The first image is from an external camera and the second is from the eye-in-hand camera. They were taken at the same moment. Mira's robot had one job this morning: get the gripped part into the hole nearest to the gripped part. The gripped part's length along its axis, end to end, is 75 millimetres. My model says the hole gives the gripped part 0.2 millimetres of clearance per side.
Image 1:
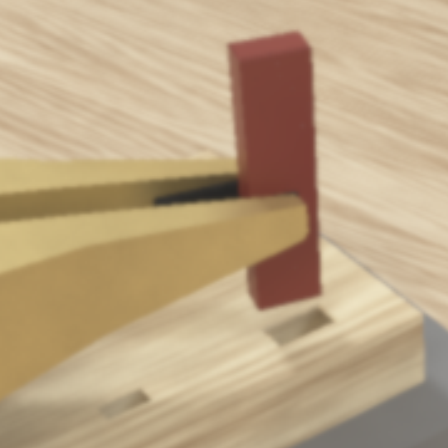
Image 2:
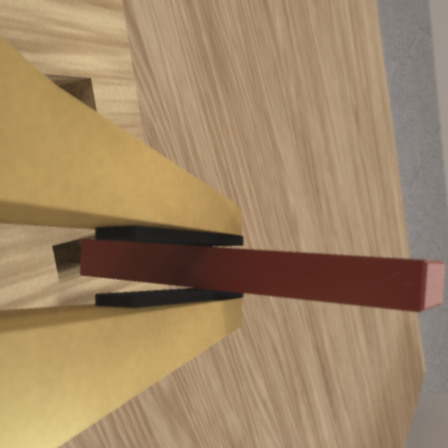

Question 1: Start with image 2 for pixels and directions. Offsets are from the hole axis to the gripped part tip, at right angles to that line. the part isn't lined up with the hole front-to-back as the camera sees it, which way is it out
forward, toward the camera
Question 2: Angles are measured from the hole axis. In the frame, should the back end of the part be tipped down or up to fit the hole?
up
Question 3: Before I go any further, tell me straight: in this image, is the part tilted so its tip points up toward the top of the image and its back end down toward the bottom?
Yes
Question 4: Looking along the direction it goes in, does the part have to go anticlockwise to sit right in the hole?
Yes
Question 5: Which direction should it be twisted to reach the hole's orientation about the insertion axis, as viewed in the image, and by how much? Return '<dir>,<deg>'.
counterclockwise,14
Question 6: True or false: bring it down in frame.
False
